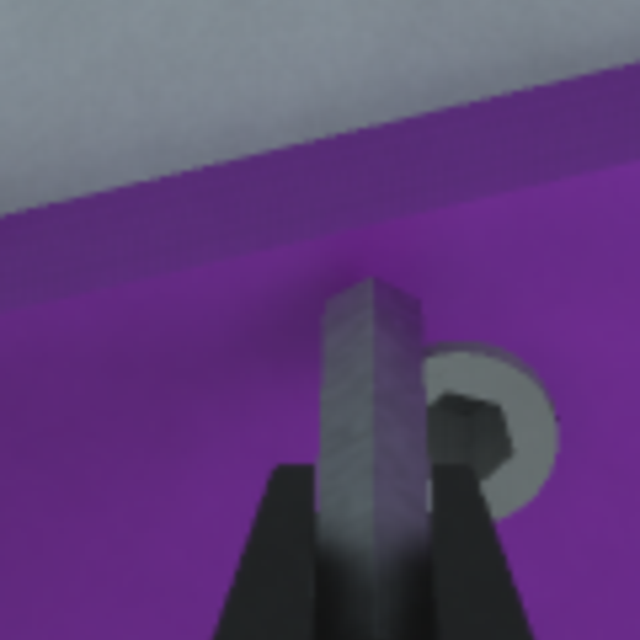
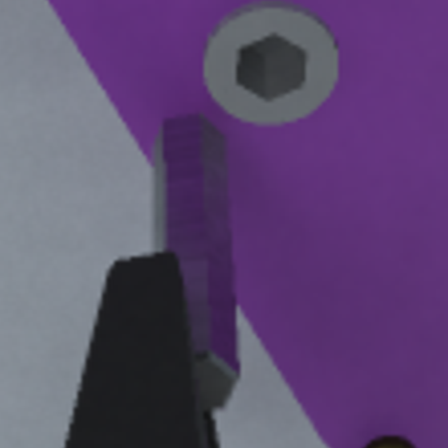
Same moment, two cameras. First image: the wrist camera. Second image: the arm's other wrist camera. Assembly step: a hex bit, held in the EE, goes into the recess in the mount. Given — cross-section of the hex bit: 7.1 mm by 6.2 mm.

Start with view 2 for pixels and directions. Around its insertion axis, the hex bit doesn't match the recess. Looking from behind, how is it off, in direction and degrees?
Clockwise by 15°

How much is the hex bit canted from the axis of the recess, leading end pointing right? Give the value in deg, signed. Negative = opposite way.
0

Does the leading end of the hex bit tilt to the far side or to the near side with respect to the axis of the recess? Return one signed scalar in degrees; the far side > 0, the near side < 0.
0

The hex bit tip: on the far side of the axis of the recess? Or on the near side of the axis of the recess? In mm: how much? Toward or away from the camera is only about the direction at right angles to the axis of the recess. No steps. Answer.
far side, 6.8 mm
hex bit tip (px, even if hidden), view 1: (373, 322)
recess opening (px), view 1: (459, 440)
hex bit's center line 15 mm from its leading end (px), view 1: (373, 460)
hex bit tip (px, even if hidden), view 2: (188, 140)
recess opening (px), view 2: (271, 67)
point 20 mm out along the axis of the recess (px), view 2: (284, 189)
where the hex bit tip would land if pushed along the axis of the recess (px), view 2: (188, 134)
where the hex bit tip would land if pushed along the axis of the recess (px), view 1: (373, 314)

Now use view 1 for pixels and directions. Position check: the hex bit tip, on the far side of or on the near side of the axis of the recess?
near side

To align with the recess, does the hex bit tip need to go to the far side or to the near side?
far side

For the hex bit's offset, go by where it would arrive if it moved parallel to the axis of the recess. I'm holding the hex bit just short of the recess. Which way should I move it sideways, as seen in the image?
Right.
